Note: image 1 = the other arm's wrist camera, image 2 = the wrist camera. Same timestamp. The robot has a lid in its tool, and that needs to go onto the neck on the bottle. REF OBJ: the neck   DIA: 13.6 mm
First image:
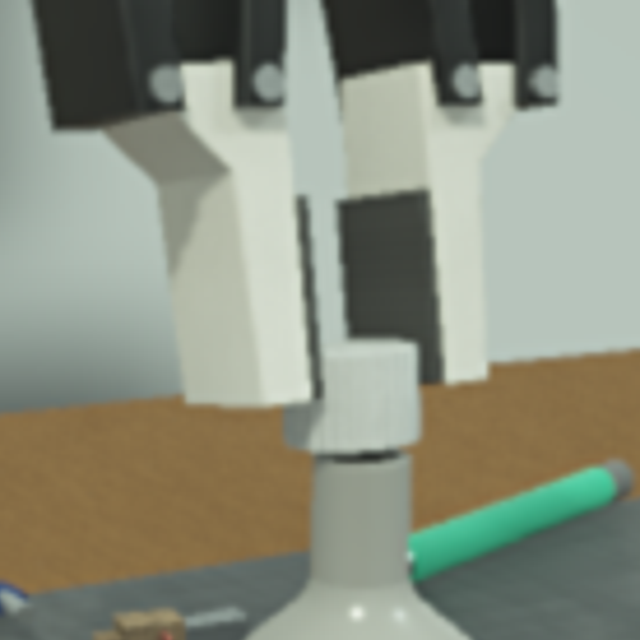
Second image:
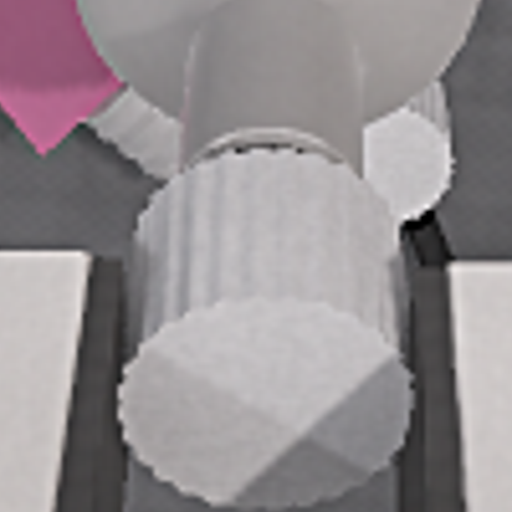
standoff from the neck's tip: 1.6 mm
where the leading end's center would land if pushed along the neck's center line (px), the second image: (267, 235)
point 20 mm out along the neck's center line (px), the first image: (363, 310)
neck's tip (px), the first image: (361, 454)
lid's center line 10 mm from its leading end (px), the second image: (266, 372)
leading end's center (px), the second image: (267, 252)
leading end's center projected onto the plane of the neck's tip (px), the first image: (352, 451)
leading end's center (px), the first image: (352, 439)
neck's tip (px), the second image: (269, 210)
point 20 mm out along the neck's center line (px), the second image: (261, 443)
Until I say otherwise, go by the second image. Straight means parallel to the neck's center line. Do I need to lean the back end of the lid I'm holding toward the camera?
Yes.
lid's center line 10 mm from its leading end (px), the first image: (349, 368)
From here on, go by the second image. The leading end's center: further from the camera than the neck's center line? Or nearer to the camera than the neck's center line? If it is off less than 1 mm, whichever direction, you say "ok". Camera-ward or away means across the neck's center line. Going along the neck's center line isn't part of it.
further
